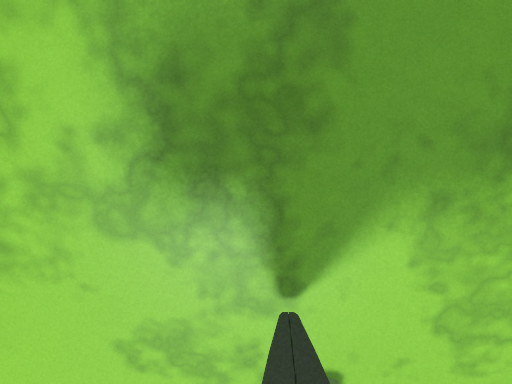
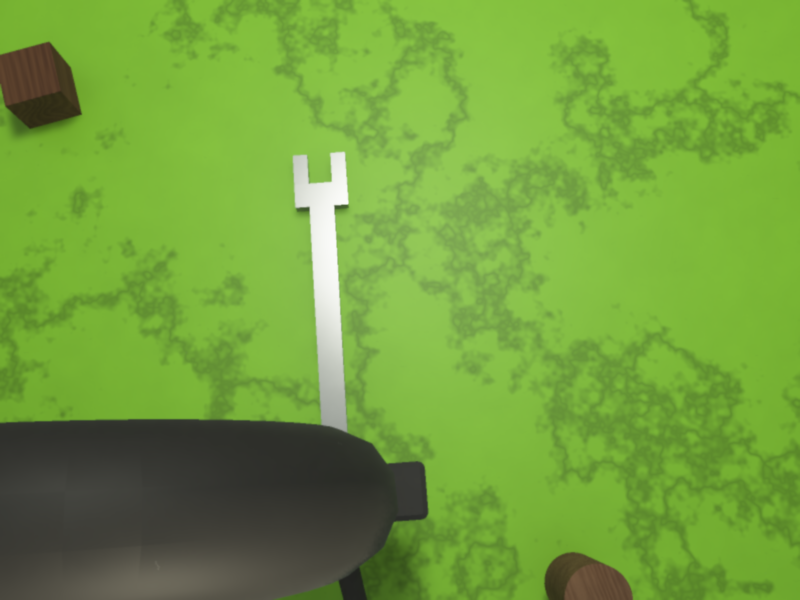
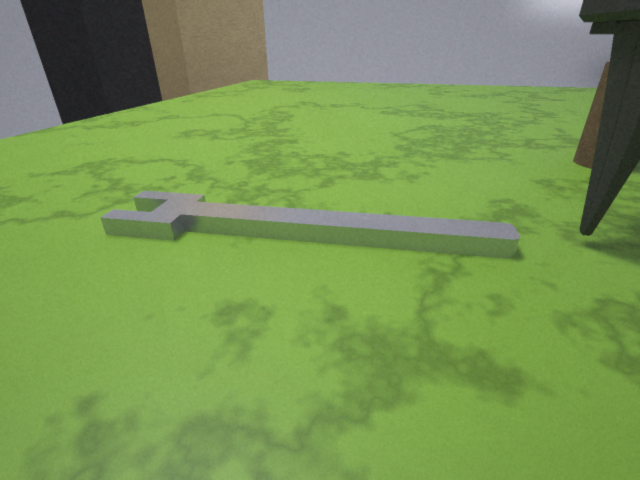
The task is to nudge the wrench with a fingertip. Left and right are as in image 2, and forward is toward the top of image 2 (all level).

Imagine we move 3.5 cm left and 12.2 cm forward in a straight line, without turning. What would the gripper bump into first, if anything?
The wrench
